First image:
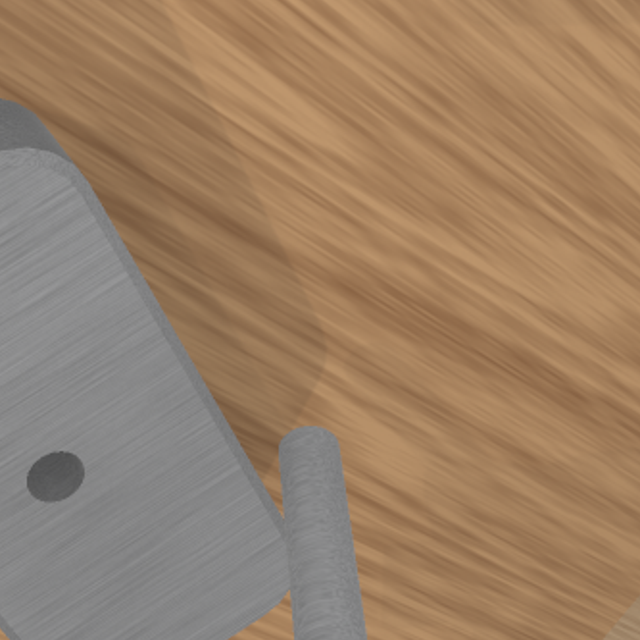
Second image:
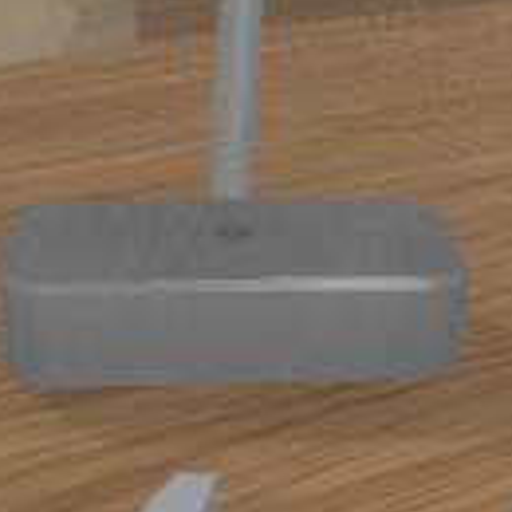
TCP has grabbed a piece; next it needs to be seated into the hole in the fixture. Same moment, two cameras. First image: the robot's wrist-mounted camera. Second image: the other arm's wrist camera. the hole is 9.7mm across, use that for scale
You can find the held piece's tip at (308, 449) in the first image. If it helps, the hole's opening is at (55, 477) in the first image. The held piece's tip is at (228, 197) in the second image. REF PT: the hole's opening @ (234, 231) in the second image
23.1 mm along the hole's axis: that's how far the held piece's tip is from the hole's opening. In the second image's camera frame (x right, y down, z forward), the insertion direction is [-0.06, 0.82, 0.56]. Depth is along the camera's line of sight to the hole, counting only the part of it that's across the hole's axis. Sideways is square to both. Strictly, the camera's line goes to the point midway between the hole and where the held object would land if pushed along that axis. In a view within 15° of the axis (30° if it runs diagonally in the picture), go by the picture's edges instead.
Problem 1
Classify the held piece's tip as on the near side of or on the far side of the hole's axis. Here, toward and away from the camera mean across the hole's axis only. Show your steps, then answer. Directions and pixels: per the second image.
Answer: The second image: tip at (228, 197), hole at (234, 231)
The first image: tip at (308, 449), hole at (55, 477)
Let g be the gap along the axis, d the offset away from the second image's camera, and s the offset to the right in the second image
s ≈ -1.4 mm
In the second image it looks 7.1 mm out along the axis: 0.92 g + 0.39 d = 7.1
In the first image it looks 36.1 mm across the axis (right is positive): -1.0 d - 0.07 s = 36.1
Solving: g = 23.0 mm, d = -36.0 mm
Final answer: Near side
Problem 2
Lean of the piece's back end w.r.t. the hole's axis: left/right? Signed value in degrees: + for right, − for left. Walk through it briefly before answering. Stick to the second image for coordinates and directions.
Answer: Tip at (228, 197)
30 mm back along its center line: (237, 53)
If it were straight, that would be at (231, 58)
The difference has a component of 5.8 px right
At about 4.95 px/mm, that's 5.8 / 4.95 = 1.2 mm
Its back end leans asin(1.2 / 30) = 2° that way, so its tip points left
Final answer: 2
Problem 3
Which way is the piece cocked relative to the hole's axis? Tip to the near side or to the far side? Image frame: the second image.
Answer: Near side
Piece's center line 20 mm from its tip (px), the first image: (319, 543)
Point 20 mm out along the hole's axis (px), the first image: (90, 550)
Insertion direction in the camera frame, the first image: [-0.34, -0.43, 0.83]
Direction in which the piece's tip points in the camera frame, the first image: [0.00, -0.55, 0.84]
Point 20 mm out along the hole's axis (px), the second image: (236, 152)
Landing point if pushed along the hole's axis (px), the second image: (226, 297)
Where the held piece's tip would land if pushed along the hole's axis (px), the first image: (250, 375)
